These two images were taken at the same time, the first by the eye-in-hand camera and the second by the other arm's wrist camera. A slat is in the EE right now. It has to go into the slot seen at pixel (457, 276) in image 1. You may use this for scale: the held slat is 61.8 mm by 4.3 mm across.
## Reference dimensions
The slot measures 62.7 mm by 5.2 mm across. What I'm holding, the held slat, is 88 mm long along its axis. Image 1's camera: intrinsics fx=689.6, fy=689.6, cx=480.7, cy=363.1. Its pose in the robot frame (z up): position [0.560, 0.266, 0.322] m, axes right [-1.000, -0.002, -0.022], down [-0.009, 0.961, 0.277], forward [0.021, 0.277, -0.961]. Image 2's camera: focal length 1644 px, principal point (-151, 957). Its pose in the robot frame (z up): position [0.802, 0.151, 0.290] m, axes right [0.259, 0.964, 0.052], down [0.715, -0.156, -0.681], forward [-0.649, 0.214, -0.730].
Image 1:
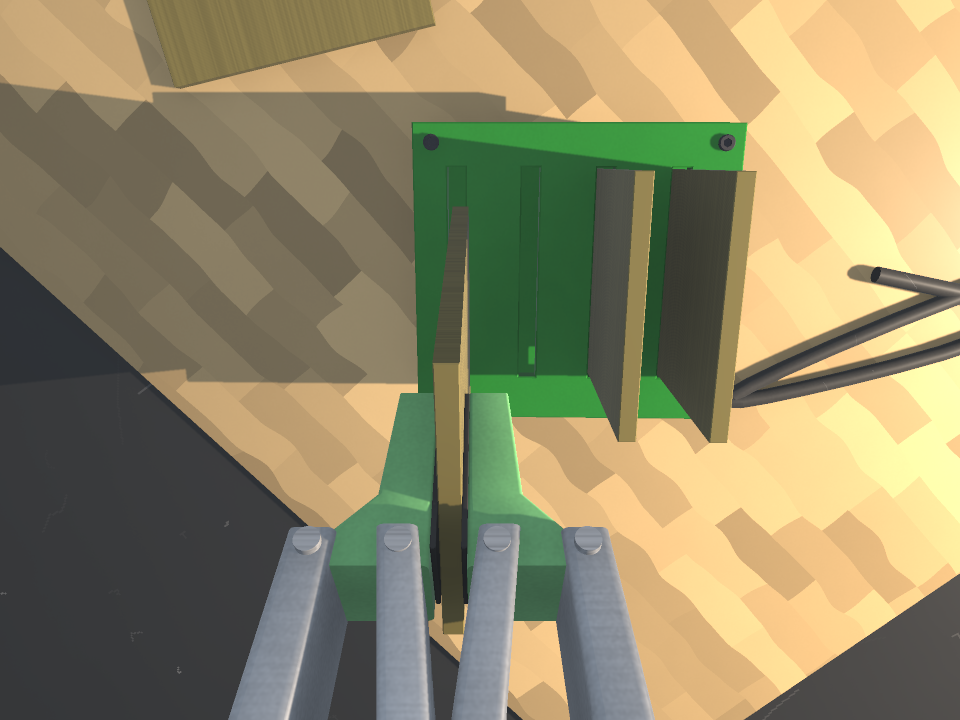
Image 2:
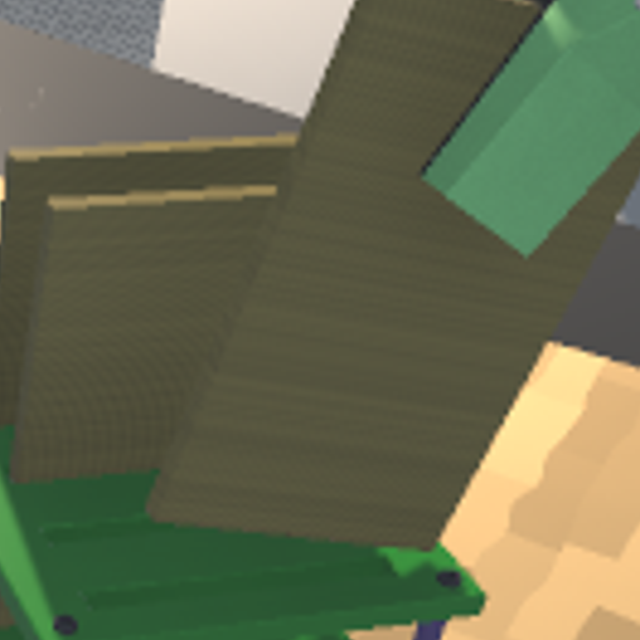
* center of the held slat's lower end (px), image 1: (462, 310)
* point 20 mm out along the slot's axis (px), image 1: (452, 287)
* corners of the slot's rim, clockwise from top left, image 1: (447, 167), (465, 167), (466, 376), (449, 376)
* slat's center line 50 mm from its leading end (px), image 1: (456, 401)
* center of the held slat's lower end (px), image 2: (292, 531)
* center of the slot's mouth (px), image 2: (242, 581)
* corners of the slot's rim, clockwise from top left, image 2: (81, 592), (386, 556), (399, 571), (91, 608)
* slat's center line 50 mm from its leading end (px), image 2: (423, 262)
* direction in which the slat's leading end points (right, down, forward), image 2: [-0.25, 0.71, 0.65]
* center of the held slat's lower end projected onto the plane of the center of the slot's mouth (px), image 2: (281, 570)
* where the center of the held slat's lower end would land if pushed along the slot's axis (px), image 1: (463, 305)
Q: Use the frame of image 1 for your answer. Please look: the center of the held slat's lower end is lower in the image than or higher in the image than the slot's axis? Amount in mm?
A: lower, 8.9 mm
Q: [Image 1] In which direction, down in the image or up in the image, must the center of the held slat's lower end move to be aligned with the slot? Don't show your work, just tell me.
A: up
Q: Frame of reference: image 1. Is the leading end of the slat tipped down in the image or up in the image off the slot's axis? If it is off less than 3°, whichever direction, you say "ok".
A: up
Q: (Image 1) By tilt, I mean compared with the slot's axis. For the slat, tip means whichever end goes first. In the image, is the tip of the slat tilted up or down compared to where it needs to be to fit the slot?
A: up
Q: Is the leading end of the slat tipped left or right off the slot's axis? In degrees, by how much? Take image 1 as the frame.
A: left, 1°
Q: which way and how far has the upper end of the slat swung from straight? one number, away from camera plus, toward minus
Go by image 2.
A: +8°
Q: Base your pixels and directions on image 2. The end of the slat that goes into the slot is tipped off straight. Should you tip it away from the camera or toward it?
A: away
